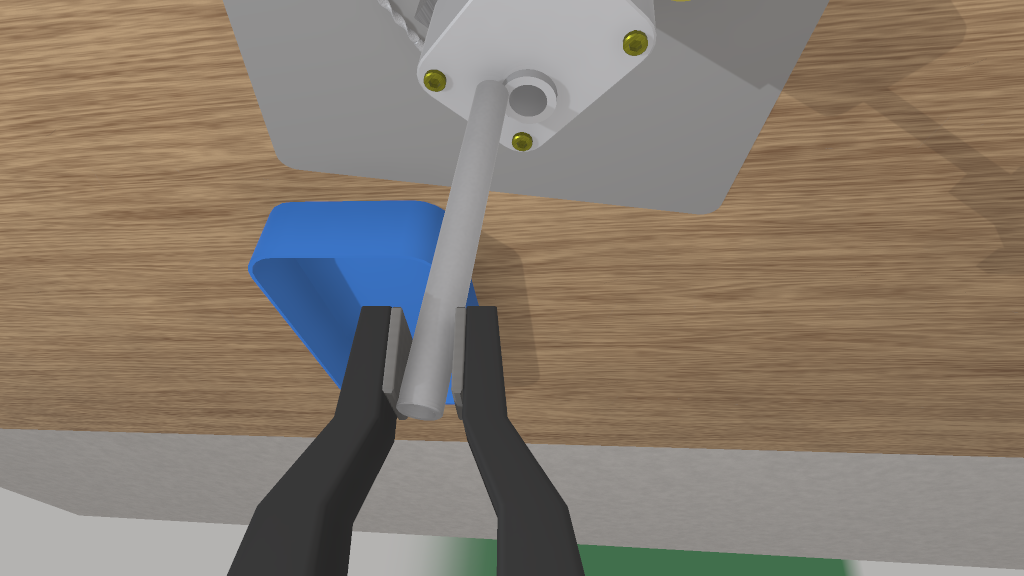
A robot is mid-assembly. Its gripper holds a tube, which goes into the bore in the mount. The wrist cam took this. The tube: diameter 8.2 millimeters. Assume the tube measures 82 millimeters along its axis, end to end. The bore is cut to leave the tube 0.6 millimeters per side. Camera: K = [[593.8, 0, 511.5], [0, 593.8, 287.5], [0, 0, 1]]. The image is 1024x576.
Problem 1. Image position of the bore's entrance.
(528, 101)
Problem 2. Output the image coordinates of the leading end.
(492, 93)
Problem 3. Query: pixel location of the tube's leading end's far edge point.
(490, 106)
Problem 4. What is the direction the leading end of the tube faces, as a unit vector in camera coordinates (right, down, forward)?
[0.14, -0.84, 0.52]
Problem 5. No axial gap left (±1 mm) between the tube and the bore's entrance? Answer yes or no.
Yes
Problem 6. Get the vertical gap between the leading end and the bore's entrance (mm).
0 mm
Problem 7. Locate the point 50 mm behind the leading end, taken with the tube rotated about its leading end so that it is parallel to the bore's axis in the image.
(465, 255)
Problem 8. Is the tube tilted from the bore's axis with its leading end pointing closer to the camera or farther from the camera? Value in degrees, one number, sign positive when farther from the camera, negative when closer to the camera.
-3
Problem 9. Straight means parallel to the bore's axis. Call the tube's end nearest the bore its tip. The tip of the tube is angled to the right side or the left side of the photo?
It is angled to the right side.
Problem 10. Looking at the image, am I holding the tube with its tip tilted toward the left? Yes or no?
No
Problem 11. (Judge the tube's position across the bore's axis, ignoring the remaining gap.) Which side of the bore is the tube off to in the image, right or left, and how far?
Left, 9 mm
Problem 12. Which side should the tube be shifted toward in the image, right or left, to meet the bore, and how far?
Right, 9 mm
